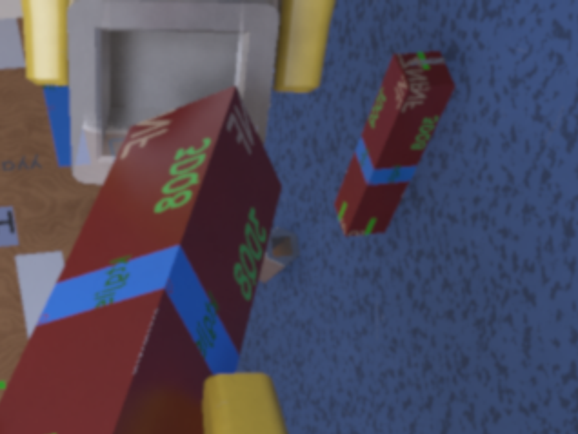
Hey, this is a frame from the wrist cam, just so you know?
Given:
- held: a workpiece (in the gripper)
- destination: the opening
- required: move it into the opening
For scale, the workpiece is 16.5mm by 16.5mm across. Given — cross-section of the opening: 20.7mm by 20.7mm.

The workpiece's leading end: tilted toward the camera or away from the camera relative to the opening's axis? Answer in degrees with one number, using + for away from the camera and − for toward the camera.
1
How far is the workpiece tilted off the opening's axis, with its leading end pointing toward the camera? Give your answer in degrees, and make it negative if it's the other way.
-1
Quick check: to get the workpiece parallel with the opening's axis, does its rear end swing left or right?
Right
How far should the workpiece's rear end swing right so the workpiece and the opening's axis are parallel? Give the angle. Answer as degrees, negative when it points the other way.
9
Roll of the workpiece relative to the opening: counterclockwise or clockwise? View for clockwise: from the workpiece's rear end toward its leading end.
Counterclockwise
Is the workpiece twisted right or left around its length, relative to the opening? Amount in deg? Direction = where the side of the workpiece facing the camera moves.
Left, 29 deg
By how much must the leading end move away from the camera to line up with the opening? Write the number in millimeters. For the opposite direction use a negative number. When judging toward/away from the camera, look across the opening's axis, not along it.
-1
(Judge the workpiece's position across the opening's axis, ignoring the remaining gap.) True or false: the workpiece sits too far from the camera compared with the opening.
True
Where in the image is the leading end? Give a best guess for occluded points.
[207, 154]
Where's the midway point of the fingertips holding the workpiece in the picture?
[88, 401]
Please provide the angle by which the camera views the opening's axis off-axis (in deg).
28 deg
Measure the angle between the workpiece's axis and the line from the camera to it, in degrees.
31 deg
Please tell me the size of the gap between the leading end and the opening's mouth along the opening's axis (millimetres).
14 mm
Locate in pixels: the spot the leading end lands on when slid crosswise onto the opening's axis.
[164, 147]
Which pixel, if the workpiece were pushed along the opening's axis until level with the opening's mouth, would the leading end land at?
[209, 106]
